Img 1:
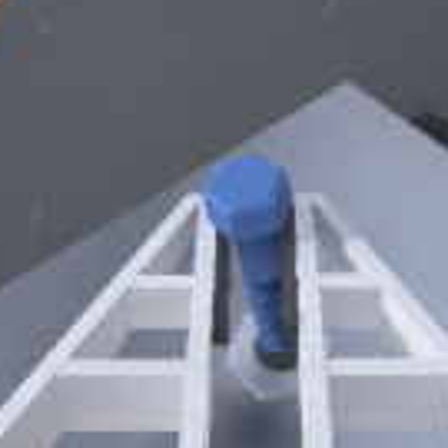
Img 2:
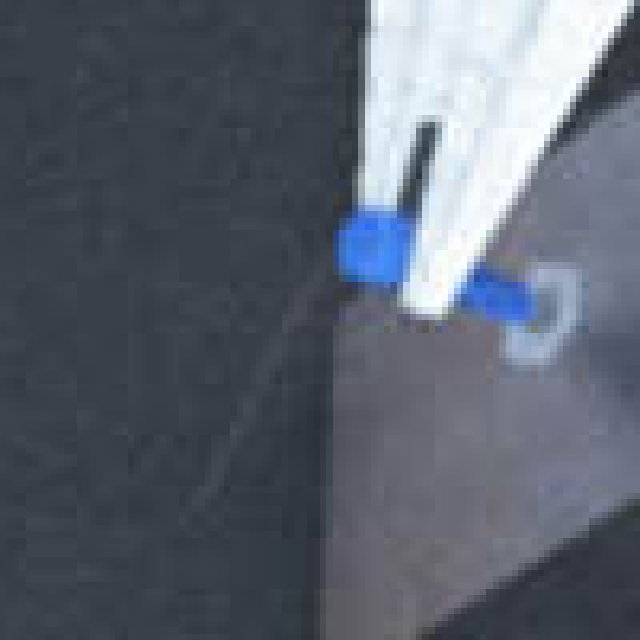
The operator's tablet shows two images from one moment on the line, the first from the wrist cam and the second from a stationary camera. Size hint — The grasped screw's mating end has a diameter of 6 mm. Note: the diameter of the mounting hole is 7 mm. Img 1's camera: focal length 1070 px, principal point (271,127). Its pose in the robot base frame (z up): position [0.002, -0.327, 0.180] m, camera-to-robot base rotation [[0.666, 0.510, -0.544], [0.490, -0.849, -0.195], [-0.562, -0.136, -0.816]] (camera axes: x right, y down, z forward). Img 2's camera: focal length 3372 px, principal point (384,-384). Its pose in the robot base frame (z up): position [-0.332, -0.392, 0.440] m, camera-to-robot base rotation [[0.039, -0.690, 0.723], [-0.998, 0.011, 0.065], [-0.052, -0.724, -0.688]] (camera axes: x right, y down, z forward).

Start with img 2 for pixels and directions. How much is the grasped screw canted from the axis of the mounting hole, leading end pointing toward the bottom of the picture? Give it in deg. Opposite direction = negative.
-3
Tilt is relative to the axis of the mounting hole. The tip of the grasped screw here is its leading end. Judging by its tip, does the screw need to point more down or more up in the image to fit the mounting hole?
down
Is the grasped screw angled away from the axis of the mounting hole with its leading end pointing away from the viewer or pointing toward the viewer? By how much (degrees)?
10 degrees away
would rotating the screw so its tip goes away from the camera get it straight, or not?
no
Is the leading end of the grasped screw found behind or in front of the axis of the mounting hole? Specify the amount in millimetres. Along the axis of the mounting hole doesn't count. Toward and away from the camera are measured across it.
0 mm
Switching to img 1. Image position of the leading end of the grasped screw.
(280,336)
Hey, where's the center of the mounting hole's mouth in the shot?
(280,349)
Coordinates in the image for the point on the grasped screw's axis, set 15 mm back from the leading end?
(263,262)
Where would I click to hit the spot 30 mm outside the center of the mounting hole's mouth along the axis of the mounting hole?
(284,201)
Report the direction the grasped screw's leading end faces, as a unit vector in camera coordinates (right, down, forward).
[0.16, 0.76, 0.63]
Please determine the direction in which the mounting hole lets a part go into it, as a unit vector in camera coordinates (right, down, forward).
[-0.01, 0.74, 0.68]
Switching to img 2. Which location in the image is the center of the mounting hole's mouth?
(536,311)
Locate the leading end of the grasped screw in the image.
(520,305)
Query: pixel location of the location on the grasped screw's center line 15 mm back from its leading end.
(440,272)
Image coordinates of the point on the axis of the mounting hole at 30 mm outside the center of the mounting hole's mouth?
(361,226)
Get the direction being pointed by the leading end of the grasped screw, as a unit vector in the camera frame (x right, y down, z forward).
[0.73, 0.40, 0.55]
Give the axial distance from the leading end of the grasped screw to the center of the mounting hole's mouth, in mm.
3
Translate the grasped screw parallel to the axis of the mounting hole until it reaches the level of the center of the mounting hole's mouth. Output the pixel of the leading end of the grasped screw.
(535,312)
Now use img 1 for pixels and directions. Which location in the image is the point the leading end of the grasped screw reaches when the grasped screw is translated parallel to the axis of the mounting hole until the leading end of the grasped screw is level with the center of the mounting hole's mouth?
(280,348)
